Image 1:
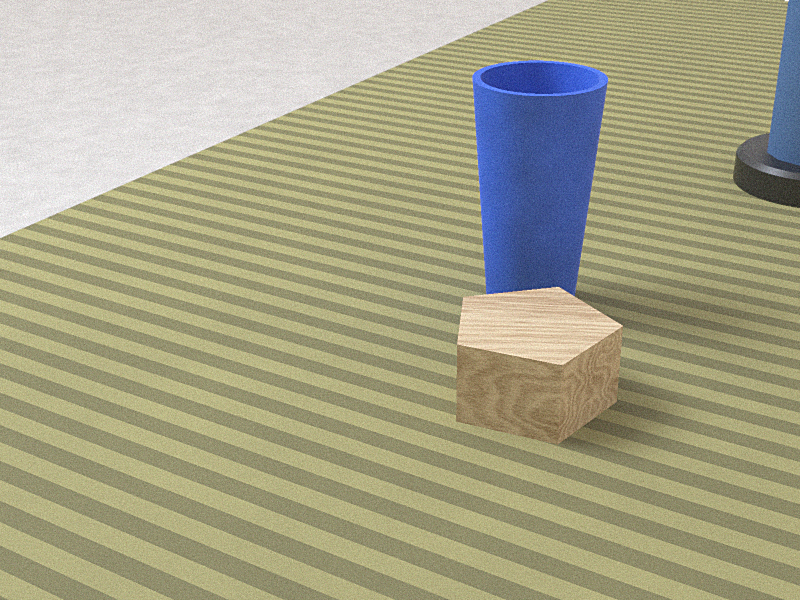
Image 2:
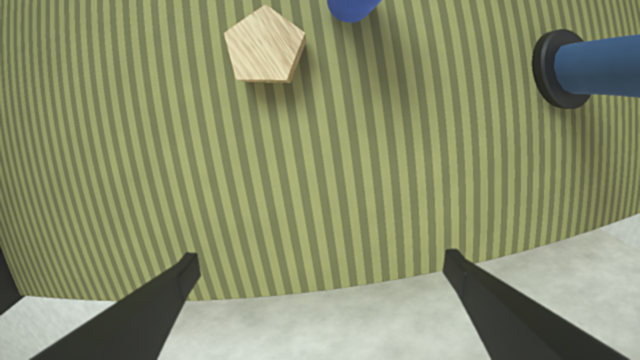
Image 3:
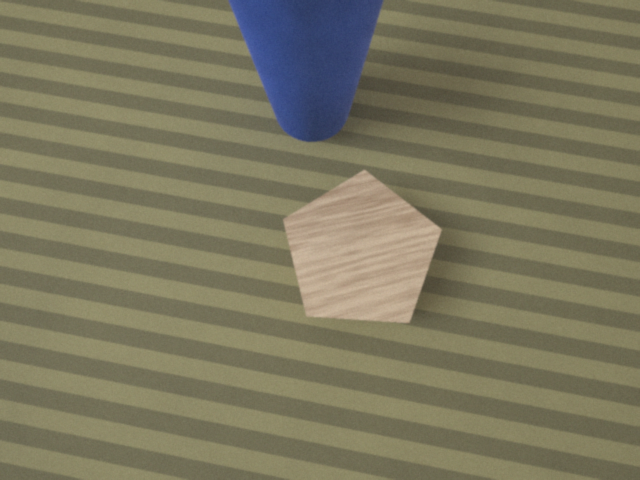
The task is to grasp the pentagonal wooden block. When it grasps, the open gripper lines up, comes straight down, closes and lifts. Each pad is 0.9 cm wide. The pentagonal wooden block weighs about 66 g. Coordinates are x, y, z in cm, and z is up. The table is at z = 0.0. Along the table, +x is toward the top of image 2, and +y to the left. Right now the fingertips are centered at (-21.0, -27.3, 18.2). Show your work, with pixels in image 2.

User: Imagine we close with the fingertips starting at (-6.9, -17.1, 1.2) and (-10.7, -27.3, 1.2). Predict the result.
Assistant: Open fingertips: (210, 30) and (320, 64)
Their height above the table: 1.2 cm
Way in: clear.
The fingers overlap it by 2.4 cm from their tips.
Width at the pads: 6.5 cm
Once gripped, the pads press on it head-on.
Weight: about 66 g
Center of mass: (266, 48), 0.5 cm horizontally from the middle of where it's gripped
The pads can hold that.
Answer: It's held firmly, and lifts cleanly.
